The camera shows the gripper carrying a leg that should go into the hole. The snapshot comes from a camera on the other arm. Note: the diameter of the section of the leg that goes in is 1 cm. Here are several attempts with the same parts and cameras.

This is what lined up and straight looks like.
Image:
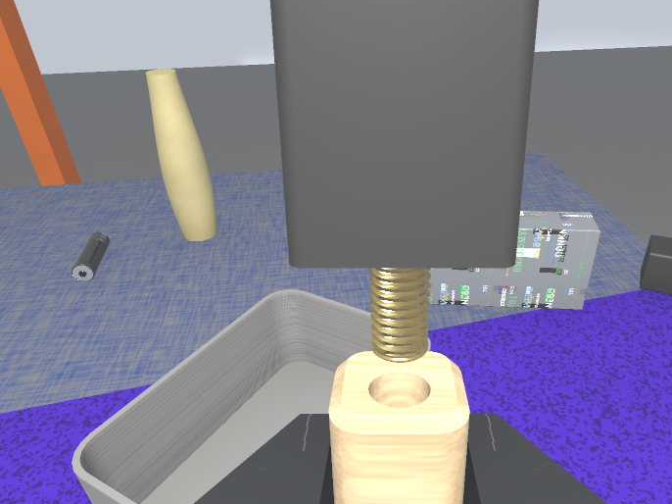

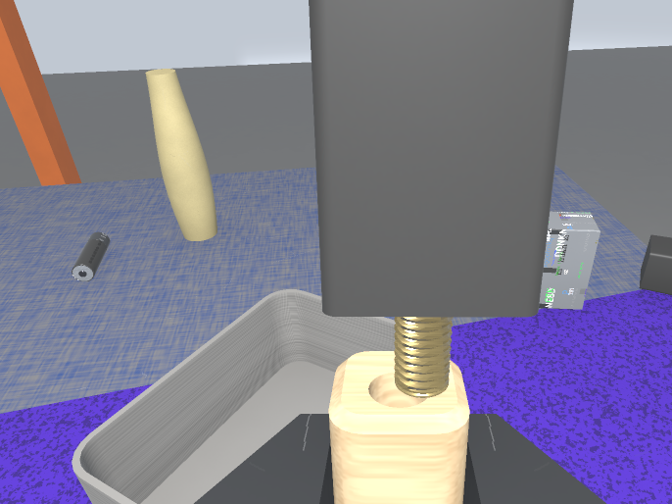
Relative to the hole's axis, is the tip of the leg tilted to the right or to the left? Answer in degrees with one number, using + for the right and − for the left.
0
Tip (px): [421, 382]
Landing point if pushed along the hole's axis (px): [421, 387]
